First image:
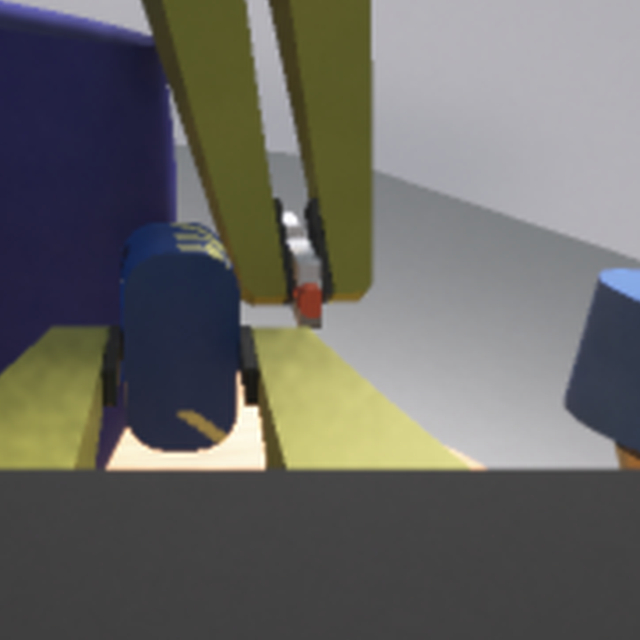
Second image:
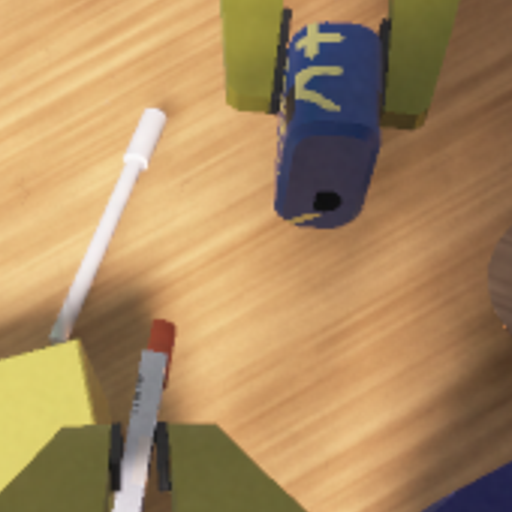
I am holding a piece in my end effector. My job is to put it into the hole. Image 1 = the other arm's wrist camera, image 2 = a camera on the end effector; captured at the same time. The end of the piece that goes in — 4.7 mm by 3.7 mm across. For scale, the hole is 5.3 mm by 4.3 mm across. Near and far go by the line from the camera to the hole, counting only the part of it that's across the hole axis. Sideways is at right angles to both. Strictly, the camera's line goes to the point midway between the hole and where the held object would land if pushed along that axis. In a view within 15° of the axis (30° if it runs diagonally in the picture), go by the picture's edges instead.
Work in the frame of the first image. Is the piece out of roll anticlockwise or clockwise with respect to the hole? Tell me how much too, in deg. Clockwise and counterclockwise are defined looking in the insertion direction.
2 degrees clockwise

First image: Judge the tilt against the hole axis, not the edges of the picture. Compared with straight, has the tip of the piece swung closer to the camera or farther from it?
closer

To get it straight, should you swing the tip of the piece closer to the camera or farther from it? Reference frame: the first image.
farther

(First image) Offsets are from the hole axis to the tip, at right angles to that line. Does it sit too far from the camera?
Yes.

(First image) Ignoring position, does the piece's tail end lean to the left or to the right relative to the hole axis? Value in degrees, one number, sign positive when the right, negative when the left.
3

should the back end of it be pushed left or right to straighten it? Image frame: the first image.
left
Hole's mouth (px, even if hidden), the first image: [168, 340]
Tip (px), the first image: [313, 303]
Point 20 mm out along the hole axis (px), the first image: [161, 303]
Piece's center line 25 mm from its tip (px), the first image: [302, 278]
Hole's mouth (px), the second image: [324, 201]
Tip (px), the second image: [161, 325]
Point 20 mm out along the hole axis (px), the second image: [322, 312]
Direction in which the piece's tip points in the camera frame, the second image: [0.17, -0.94, 0.29]
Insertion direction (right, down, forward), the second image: [0.08, -0.92, 0.38]
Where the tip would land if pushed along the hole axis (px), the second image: [172, 196]
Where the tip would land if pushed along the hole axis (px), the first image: [339, 347]

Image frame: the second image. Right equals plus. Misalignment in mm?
-23.8 mm

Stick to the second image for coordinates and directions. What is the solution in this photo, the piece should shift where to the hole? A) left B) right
B

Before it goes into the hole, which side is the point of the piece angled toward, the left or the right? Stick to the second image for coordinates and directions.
It's angled toward the right.

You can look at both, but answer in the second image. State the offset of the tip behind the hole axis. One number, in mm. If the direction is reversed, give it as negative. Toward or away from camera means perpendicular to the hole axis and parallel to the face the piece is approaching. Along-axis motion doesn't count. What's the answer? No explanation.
0.3
